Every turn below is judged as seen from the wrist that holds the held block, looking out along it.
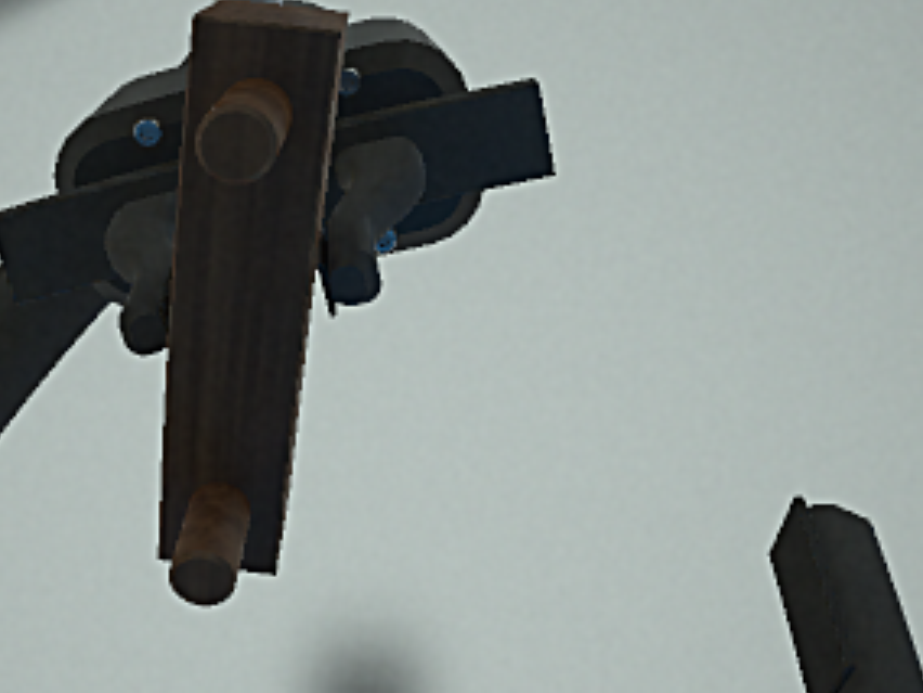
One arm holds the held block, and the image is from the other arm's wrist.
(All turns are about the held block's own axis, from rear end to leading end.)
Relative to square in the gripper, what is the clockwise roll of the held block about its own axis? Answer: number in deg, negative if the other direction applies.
-20
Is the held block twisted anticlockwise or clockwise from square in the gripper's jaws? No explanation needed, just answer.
anticlockwise
